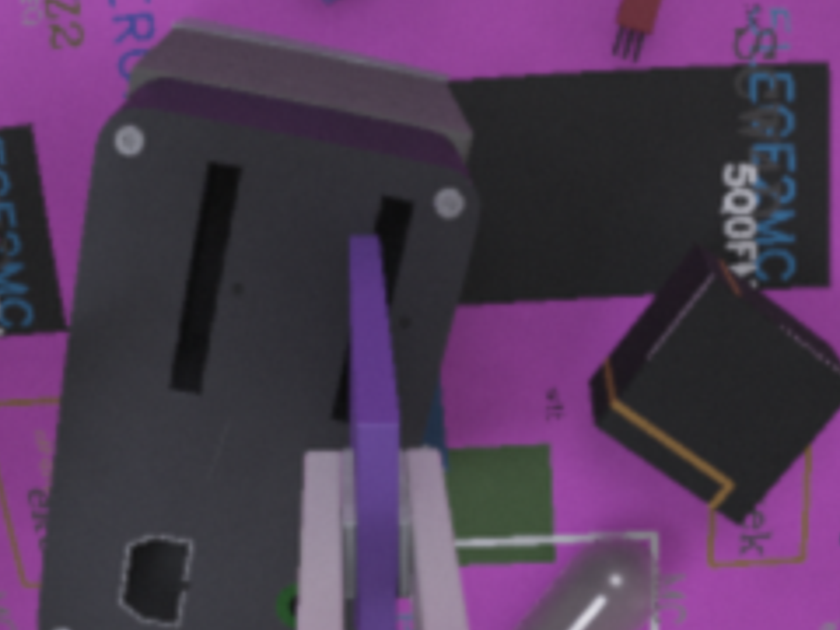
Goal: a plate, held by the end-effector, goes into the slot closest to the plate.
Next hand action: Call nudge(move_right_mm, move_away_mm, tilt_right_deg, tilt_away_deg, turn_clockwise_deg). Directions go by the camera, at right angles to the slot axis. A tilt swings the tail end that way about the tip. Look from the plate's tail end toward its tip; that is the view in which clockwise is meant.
nudge(1.7, -6.1, 0, 0, 12)
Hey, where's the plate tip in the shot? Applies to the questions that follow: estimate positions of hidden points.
(363, 350)
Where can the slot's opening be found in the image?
(371, 315)
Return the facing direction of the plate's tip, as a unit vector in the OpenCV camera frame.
[-0.04, -0.41, 0.91]
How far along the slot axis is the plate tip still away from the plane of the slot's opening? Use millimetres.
0.1 mm
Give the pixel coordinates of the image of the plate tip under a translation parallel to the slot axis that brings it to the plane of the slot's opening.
(363, 350)
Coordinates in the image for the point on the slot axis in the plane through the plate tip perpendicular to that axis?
(371, 315)
